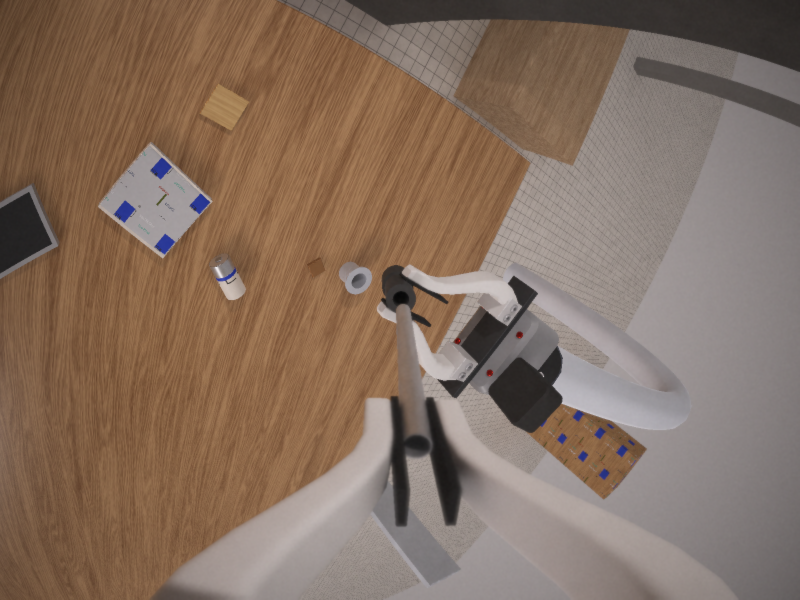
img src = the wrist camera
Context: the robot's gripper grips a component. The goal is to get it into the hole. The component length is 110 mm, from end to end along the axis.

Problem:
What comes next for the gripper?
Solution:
Swing the component's back end 2° to the right, pivoting on its leading end. Shift the component 1.5 mm toward the top of the picture. Then slide it straight in.
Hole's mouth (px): [400, 299]
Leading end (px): [403, 310]
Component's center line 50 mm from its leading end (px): [406, 348]
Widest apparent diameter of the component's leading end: 14 px
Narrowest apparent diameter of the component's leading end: 14 px
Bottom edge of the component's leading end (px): [403, 317]
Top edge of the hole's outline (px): [400, 291]
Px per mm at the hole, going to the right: 2.0
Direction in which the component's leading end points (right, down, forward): [-0.02, -0.23, 0.97]
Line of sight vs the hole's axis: 13°
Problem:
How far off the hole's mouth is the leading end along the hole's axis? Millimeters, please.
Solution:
Can't tell exactly from nearly end-on: roughly 0 to 21 mm. A look from the side would help.
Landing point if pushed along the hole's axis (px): [400, 302]
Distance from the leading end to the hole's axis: 1.5 mm
